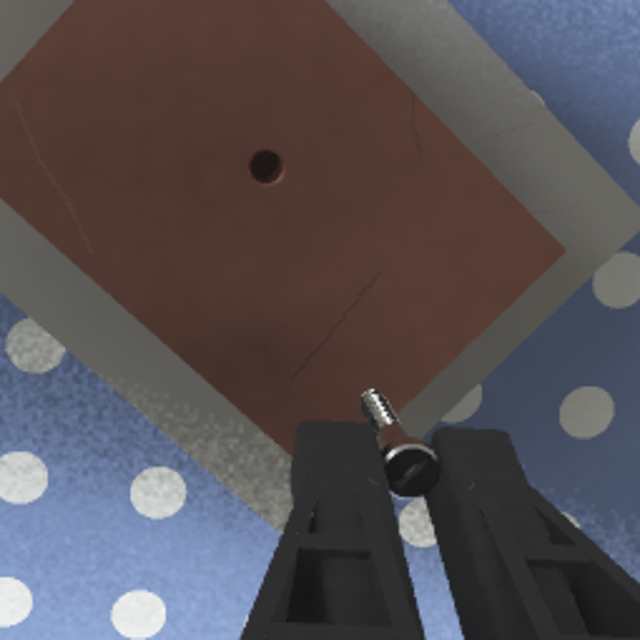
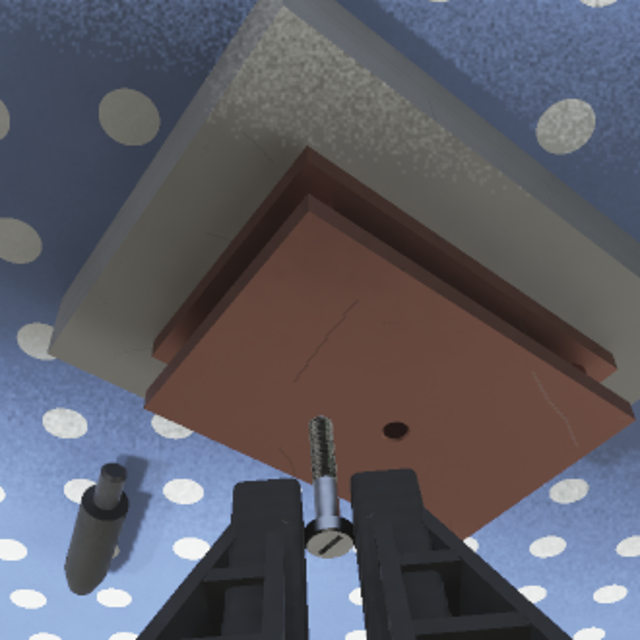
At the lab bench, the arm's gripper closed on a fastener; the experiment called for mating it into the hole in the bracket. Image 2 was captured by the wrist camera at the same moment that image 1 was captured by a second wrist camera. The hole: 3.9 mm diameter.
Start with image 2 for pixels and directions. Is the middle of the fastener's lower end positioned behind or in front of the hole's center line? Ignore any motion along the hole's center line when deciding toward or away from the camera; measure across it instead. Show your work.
Image 2: tip at [320, 423], hole at [395, 431]
Image 1: tip at [372, 401], hole at [266, 167]
Let g be the gap along the axis, d the offset away from image 2's camera, and s the offset to the right in image 2
s ≈ -10.4 mm
In image 2 it looks -2.0 mm out along the axis: 0.73 g + 0.68 d + 0.03 s = -2.0
In image 1 it looks 26.9 mm out along the axis: 0.21 g - 0.71 d - 0.67 s = 26.9
Solving: g = 18.7 mm, d = -22.5 mm
Answer: in front
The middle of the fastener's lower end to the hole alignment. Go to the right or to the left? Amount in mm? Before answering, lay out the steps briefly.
Tip at [320, 423], hole at [395, 431]
Gap along the axis ≈ 18.4 mm
Pushed straight in, it lands at [317, 327]
Its miss has a component of 69.9 px to the left
Scale that way ≈ 6.74 px/mm
Offset = 69.9 / 6.74 = 10.4 mm
Answer: right, 10.4 mm
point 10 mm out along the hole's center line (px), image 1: [279, 182]
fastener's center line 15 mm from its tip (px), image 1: [402, 457]
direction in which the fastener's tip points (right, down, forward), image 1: [-0.03, -0.27, 0.96]
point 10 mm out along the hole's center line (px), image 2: [400, 480]
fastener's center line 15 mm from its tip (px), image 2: [328, 518]
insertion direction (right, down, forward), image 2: [-0.04, -0.76, 0.65]
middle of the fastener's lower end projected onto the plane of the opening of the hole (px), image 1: [338, 348]
